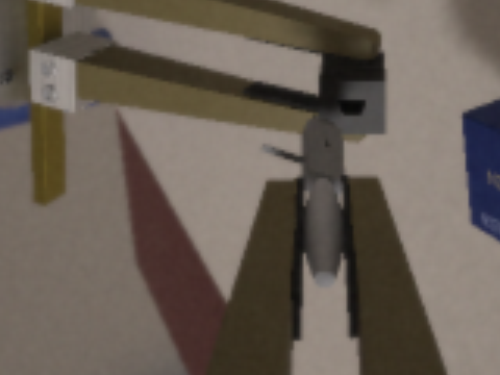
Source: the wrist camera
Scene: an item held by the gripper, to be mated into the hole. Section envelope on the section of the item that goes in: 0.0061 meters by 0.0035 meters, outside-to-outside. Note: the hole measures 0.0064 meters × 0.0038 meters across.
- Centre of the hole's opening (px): (352, 107)
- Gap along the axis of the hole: 3.8 mm
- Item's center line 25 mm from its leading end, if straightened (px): (315, 167)
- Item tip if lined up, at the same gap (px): (352, 113)
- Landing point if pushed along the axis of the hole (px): (322, 114)
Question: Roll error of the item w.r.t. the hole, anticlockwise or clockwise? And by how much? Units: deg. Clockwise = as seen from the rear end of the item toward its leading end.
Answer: Hard to tell from this view: probably between 45° clockwise and 13° clockwise. A closer look or another angle would help.
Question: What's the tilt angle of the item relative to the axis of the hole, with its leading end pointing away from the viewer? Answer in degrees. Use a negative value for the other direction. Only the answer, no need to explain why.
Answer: 0
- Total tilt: 3°
